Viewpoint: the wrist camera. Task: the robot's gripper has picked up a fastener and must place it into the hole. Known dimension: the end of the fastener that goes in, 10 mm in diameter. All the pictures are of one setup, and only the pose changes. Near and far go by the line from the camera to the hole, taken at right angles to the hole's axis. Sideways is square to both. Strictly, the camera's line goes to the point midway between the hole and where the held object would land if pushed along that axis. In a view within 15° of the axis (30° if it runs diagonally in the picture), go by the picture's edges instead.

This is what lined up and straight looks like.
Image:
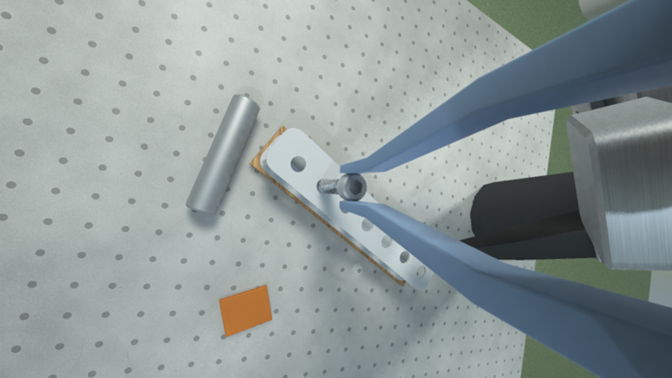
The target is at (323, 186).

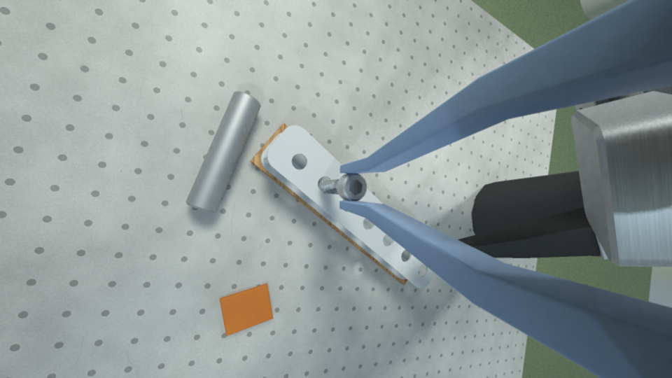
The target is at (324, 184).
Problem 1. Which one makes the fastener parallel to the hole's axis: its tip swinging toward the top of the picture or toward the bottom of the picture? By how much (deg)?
0°
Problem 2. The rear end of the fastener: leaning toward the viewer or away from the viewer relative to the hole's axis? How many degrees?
0°

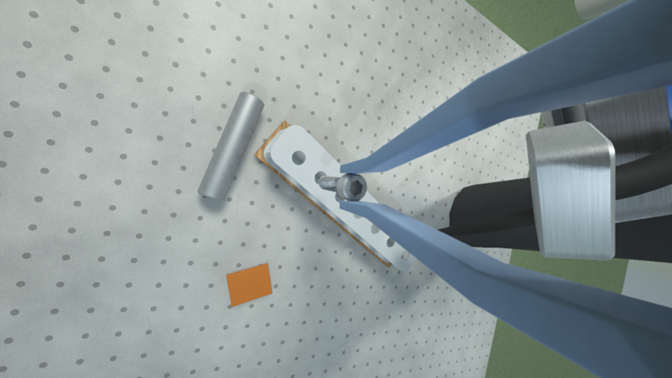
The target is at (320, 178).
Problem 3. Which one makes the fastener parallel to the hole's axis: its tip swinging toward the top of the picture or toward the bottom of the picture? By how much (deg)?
0°
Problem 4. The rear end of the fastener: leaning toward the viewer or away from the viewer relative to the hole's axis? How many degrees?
0°

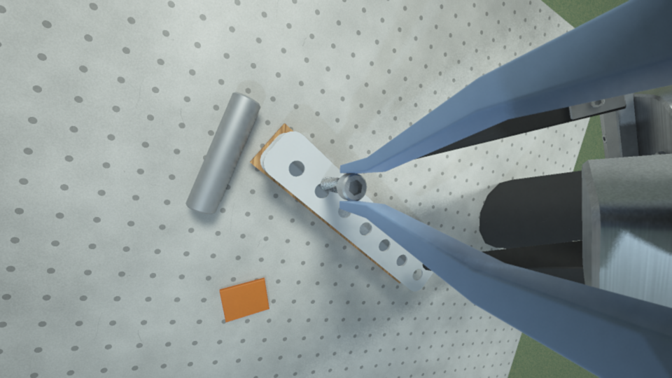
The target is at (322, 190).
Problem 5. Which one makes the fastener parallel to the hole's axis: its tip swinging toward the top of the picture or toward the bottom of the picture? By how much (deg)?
6° up
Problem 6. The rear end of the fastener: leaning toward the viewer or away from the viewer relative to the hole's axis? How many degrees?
0°

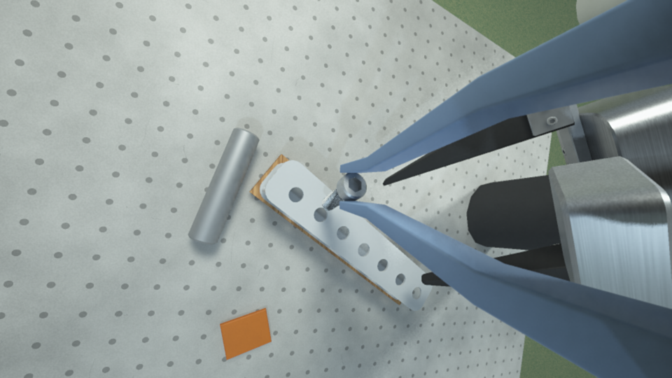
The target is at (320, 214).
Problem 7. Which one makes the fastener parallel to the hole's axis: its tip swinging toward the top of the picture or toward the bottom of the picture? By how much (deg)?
18° up
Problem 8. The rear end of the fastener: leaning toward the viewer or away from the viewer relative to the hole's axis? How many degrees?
7° toward

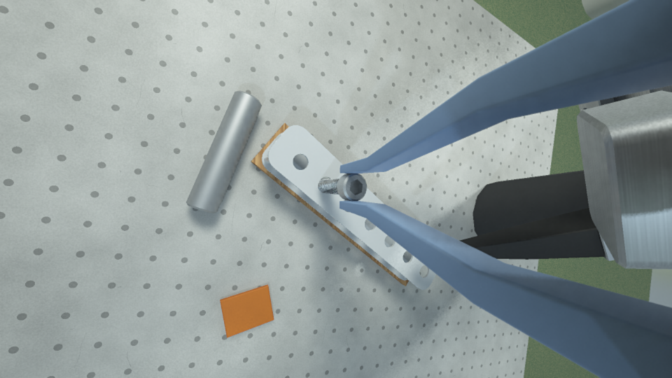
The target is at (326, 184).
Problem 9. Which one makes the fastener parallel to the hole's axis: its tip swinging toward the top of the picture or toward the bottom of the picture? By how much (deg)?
0°
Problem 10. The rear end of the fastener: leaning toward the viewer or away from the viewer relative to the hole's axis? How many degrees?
2° away

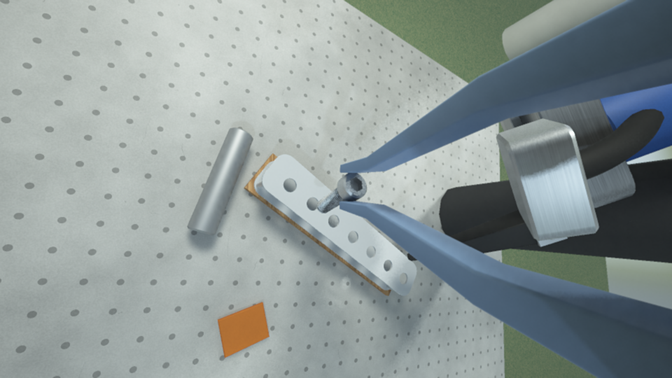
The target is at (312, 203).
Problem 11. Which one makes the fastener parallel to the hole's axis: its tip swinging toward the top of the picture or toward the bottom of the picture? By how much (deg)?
14° up

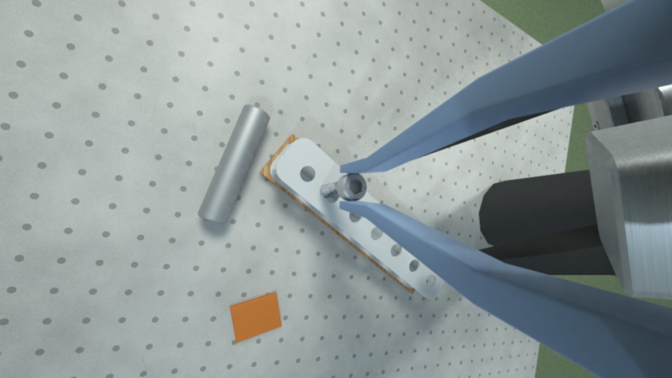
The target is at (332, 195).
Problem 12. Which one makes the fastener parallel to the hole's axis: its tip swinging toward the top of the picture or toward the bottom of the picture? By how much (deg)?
6° up
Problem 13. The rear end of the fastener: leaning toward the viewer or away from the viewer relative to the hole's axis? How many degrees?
1° away
